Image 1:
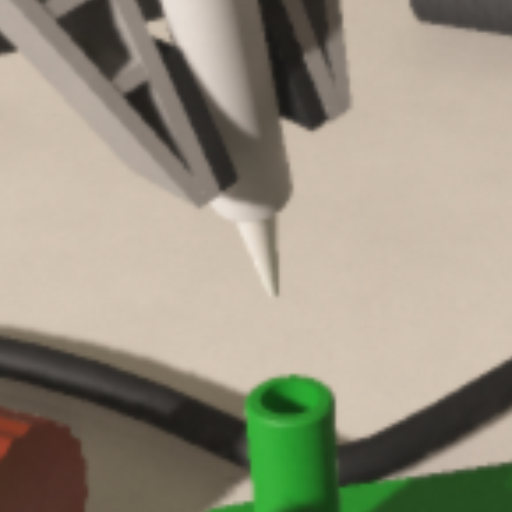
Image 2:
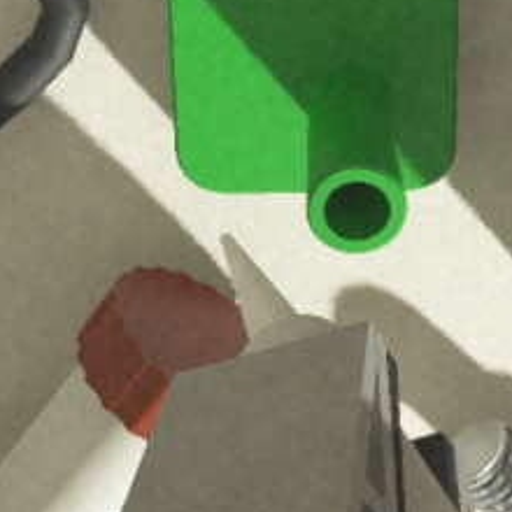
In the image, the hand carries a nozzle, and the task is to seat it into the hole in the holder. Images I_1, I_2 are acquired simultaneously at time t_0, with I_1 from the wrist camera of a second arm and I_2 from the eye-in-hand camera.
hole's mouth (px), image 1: x=289, y=398
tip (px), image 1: x=273, y=293
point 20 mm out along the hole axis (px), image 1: x=279, y=241
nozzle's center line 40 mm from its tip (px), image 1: x=220, y=49
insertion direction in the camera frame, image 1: [0.04, 0.88, 0.47]
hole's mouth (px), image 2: x=356, y=211
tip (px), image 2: x=225, y=237
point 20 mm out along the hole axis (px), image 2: x=362, y=316
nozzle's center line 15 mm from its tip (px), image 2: x=278, y=333
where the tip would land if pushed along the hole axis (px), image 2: x=230, y=208
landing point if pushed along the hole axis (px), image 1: x=276, y=339
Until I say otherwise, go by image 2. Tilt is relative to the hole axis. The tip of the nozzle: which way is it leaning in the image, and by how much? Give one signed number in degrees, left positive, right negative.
21°
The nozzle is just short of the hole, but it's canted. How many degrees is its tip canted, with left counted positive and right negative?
+21°
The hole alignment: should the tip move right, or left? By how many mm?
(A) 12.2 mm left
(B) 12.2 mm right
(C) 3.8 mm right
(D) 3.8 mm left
B
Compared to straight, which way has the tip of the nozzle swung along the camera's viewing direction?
Toward the camera
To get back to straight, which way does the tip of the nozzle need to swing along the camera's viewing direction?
Away from the camera
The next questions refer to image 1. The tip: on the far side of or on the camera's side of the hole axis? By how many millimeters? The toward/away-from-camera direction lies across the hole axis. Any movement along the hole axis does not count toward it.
far side, 12.2 mm
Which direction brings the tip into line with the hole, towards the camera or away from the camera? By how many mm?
towards, 12.2 mm
